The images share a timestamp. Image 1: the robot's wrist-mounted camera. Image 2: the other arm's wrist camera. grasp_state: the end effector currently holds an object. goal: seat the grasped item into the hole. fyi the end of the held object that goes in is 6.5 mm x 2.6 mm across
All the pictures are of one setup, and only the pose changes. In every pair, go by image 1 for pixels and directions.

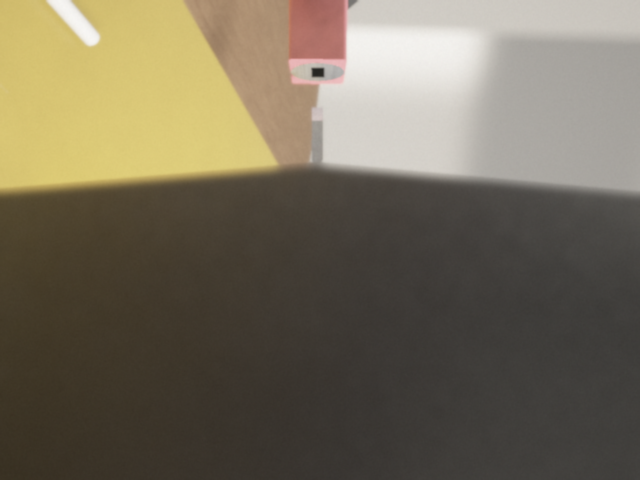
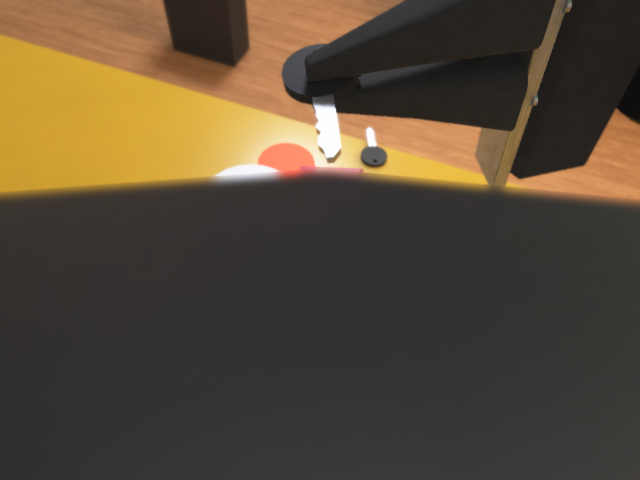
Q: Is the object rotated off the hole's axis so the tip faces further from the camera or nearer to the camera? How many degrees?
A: Nearer, 13 degrees
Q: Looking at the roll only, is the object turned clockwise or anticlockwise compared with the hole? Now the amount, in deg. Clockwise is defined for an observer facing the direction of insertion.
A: 0 degrees
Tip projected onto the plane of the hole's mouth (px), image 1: (317, 75)
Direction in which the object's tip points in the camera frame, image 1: [0.01, -0.97, -0.23]

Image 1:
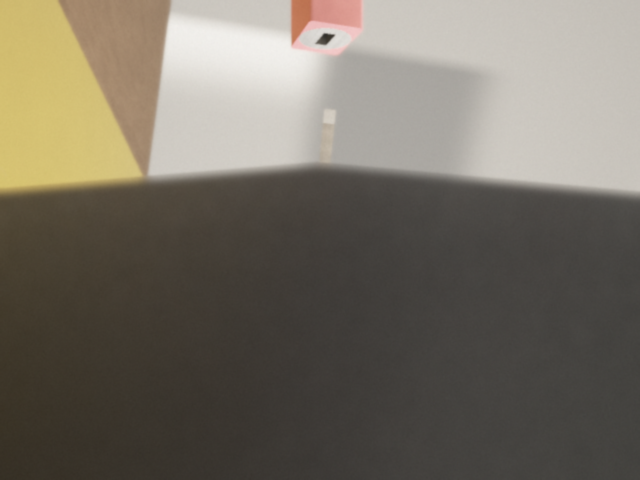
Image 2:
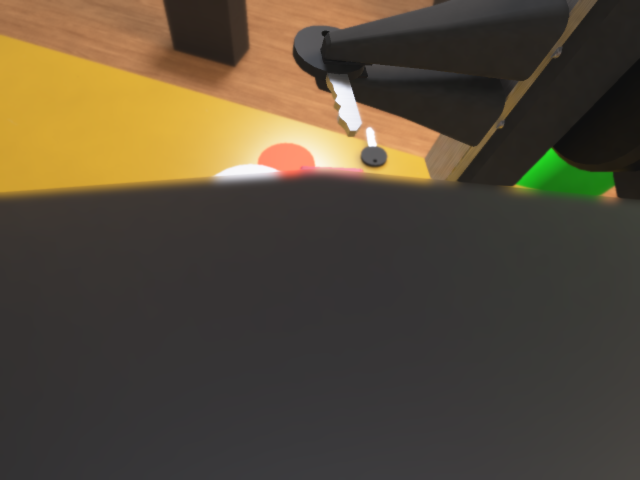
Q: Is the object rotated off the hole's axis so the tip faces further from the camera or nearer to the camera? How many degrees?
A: Nearer, 17 degrees
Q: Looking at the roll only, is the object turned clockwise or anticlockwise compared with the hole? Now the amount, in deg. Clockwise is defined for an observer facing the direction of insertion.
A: Anticlockwise, 18 degrees
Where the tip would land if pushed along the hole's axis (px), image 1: (330, 34)
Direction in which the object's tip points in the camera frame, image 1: [0.10, -0.95, -0.30]
